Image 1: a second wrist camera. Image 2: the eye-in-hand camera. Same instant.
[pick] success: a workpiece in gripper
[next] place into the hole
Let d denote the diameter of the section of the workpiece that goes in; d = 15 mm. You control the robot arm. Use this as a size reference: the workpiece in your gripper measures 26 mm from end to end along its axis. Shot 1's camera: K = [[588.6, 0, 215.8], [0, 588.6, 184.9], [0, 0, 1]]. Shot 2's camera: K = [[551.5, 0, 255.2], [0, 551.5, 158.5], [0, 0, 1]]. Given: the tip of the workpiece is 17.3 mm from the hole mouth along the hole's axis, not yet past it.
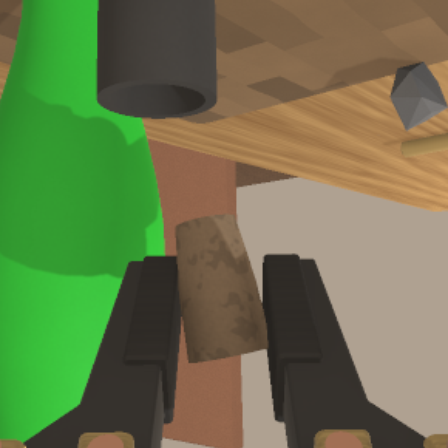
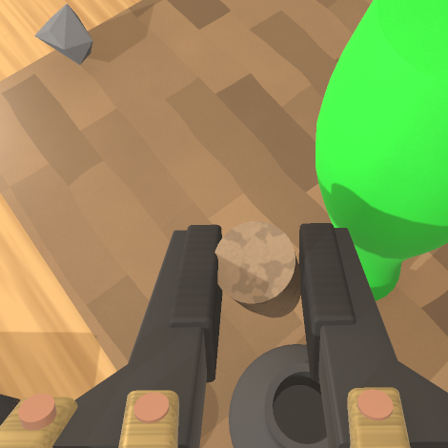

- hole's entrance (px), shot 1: (157,100)
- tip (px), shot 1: (205,222)
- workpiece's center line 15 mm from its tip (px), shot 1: (219,298)
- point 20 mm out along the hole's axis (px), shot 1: (157,222)
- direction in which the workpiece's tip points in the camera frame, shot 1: [-0.19, -0.96, 0.23]
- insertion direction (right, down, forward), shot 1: [-0.02, -0.98, 0.18]
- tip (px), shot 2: (275,291)
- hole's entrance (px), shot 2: (305,406)
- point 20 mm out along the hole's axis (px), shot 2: (311,397)
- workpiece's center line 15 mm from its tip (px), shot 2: (263,274)
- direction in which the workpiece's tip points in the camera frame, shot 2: [0.19, 0.43, 0.88]
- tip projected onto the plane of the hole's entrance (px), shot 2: (274,309)
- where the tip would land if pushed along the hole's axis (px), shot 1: (203,137)

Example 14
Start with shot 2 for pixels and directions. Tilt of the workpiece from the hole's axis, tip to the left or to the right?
right

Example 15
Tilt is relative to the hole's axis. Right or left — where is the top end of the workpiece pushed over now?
It is pushed over to the left.

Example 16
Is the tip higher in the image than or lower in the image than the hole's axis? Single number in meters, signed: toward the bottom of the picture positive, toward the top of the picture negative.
-0.0228

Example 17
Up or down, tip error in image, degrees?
Up 3°

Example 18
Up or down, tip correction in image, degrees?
Down 3°
